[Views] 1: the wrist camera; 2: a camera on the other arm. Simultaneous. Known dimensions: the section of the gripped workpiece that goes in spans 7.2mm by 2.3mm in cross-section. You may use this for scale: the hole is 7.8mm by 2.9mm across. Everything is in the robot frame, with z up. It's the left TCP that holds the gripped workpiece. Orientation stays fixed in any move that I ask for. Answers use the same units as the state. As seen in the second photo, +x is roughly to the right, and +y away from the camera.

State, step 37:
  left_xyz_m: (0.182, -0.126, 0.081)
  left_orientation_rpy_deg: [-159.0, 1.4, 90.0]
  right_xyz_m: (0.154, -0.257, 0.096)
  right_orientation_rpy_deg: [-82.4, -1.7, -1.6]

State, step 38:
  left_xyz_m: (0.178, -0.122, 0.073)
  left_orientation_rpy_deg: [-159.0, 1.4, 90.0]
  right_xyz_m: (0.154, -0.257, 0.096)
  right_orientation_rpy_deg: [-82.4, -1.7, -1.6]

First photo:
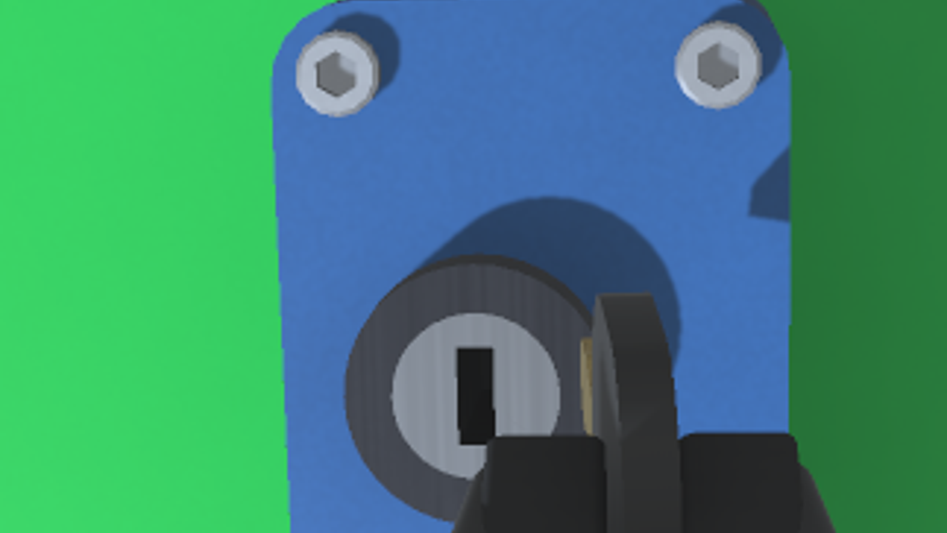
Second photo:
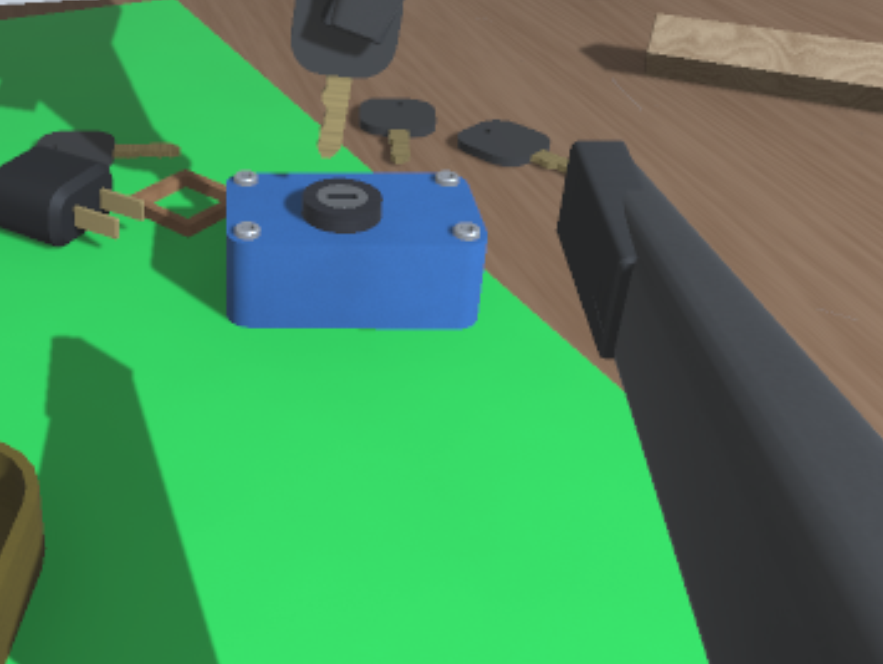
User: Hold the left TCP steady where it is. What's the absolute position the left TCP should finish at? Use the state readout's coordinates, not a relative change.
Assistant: (0.178, -0.122, 0.073)
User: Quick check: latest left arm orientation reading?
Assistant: [-159.0, 1.4, 90.0]
